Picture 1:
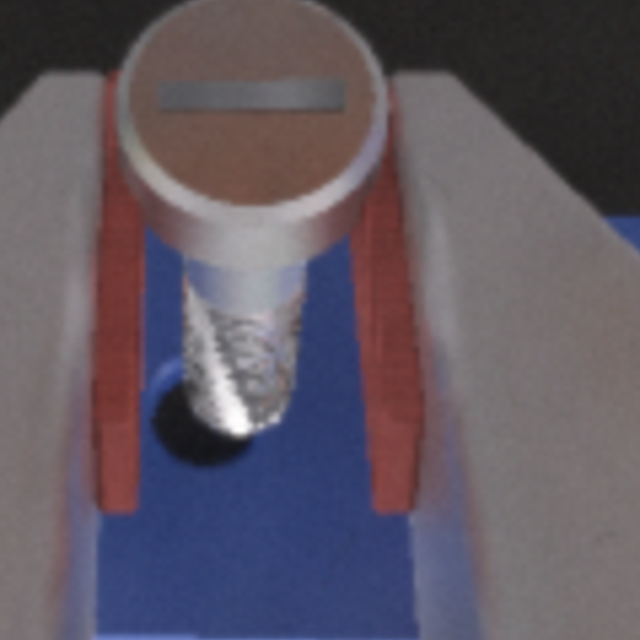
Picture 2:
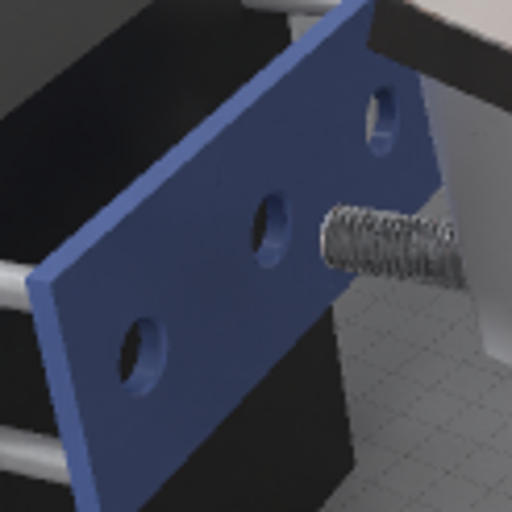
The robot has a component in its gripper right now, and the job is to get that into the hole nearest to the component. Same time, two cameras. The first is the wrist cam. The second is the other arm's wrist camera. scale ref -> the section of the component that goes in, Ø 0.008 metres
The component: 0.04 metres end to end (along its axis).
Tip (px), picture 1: (238, 383)
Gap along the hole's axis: 1.03 cm
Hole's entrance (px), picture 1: (205, 410)
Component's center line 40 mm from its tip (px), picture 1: (251, 97)
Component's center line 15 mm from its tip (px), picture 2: (449, 255)

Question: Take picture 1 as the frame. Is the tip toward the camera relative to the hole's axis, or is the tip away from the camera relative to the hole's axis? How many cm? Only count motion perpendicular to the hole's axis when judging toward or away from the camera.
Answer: Toward, 0.21 cm

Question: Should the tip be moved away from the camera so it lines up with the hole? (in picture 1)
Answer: Yes
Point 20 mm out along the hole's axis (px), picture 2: (419, 253)
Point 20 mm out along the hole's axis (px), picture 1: (206, 298)
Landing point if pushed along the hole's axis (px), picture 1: (236, 437)
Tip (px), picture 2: (335, 236)

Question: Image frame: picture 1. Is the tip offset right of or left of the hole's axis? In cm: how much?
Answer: Right, 0.25 cm
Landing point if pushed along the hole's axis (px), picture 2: (260, 223)
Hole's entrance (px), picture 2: (272, 229)
